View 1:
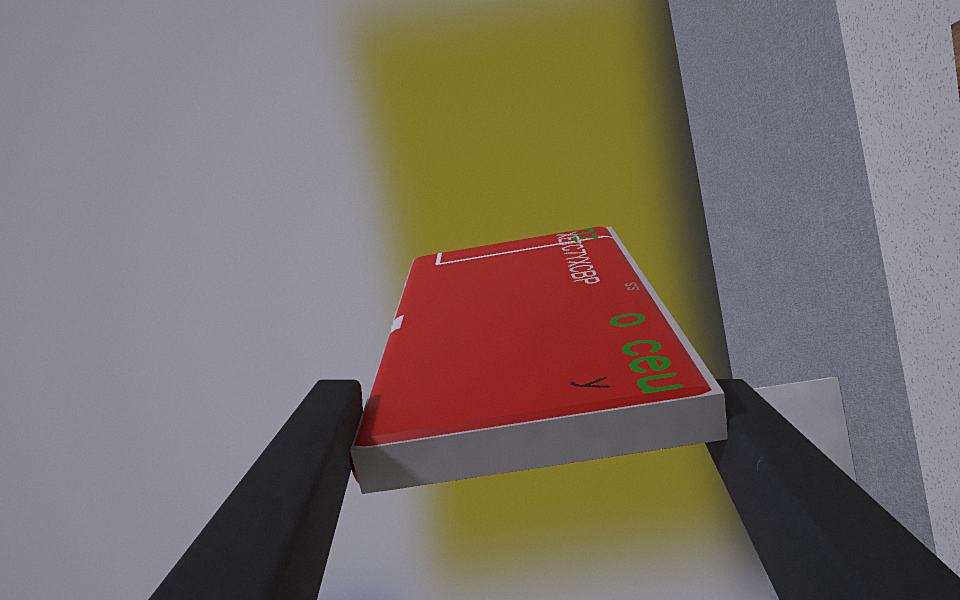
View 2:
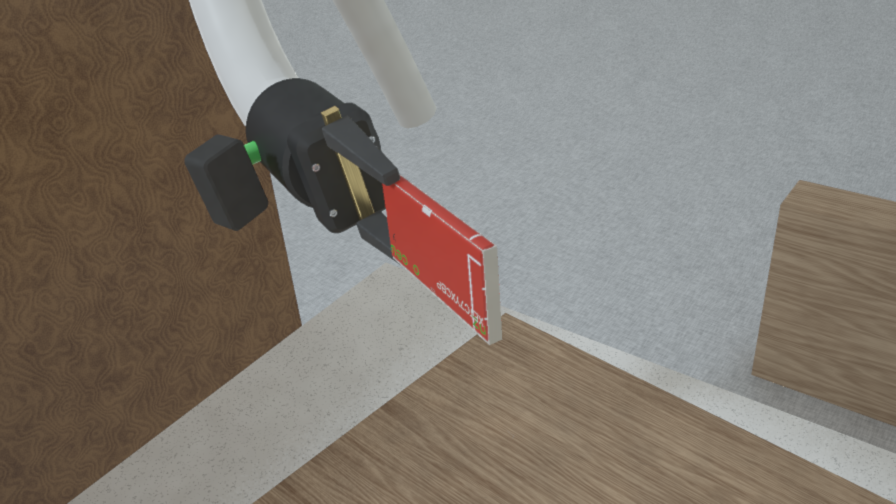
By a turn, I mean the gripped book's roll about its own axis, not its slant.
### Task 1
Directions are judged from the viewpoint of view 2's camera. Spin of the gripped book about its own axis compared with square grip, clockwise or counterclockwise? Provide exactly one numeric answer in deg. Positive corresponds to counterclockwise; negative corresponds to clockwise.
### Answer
-10
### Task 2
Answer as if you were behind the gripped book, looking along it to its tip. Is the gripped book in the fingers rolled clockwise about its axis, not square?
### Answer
no
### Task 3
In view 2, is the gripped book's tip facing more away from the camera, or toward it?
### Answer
toward
